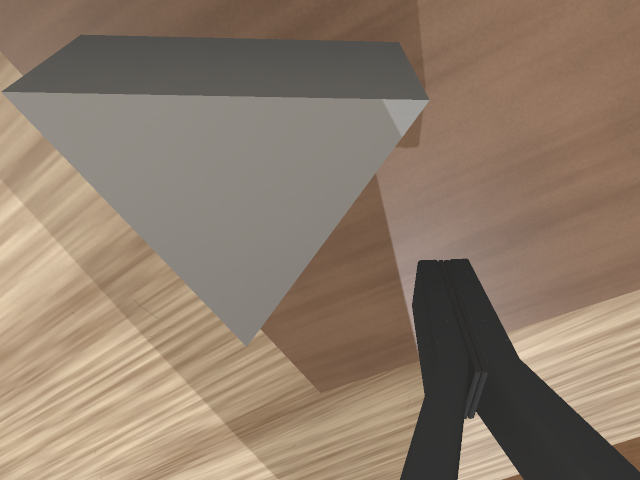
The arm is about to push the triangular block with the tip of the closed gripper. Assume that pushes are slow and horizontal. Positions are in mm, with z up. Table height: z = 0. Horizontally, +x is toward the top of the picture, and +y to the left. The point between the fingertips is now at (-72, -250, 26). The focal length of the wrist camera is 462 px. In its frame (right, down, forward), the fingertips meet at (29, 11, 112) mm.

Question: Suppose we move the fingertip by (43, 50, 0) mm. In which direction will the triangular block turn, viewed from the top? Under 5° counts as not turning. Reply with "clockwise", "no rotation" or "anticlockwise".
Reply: anticlockwise

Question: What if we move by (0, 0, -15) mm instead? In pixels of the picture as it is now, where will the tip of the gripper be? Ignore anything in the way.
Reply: (426, 245)

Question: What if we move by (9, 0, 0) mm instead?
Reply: (445, 256)

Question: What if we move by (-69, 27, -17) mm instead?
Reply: (323, 389)

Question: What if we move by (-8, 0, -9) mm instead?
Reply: (426, 279)
